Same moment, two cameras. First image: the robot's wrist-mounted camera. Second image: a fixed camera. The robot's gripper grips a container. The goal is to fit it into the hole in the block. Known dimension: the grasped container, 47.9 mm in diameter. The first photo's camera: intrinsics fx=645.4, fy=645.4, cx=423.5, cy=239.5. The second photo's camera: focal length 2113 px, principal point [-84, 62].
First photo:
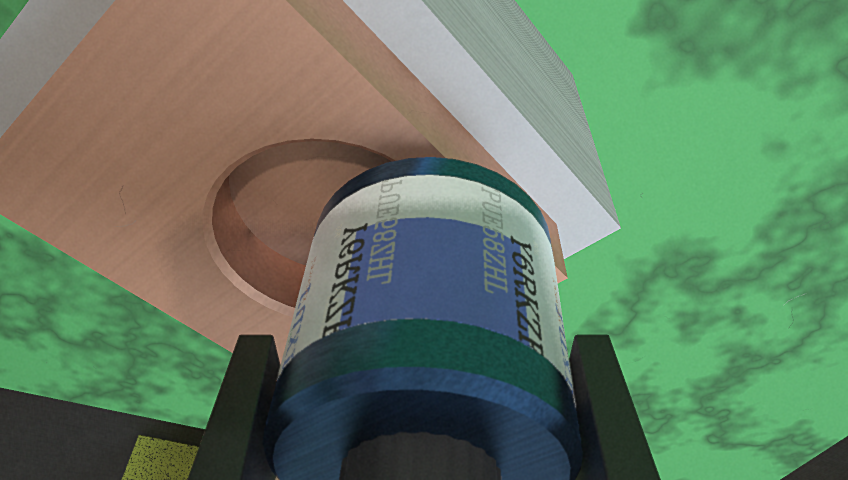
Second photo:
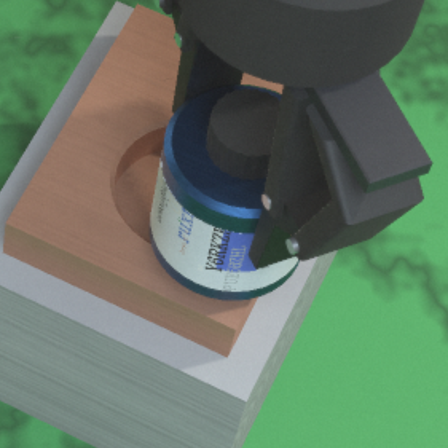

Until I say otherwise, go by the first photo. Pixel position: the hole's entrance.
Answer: [328, 243]
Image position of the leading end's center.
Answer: [432, 247]
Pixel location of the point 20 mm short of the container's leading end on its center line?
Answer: [428, 321]
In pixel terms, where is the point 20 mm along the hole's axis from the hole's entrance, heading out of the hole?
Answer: [315, 315]
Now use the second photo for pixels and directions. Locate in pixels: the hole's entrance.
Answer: [192, 185]
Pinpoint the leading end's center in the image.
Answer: [225, 237]
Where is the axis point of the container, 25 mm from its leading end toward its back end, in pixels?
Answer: [235, 193]
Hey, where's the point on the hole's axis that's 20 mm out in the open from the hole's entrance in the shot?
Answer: [199, 151]
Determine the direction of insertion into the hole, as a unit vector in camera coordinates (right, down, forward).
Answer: [-0.02, 0.58, 0.81]
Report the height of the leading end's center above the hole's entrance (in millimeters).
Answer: 2
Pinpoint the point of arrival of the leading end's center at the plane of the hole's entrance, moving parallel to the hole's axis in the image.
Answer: [224, 240]
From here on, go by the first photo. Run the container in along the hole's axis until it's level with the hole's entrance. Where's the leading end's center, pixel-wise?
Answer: [432, 241]
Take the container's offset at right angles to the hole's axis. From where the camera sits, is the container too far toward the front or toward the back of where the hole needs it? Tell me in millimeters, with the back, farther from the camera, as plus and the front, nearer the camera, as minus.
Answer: -4 mm
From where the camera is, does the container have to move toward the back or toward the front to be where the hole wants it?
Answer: back
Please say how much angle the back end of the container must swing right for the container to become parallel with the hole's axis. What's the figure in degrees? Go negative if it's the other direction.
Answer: 1
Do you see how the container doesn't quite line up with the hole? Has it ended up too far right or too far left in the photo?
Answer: It's ended up too far right.
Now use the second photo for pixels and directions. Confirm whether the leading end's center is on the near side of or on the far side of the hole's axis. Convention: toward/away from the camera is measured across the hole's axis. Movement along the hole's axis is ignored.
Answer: near side
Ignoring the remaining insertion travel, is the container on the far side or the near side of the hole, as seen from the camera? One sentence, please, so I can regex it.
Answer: It is on the near side.
